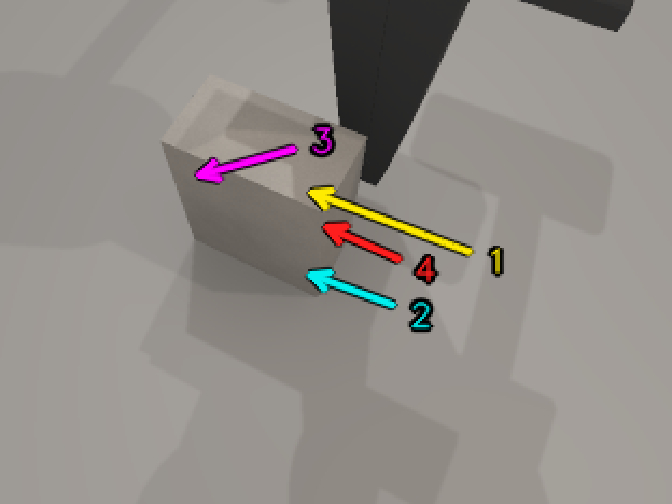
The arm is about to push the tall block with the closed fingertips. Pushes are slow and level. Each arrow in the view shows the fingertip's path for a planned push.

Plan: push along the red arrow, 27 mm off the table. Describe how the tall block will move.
It slides along with almost no turn.
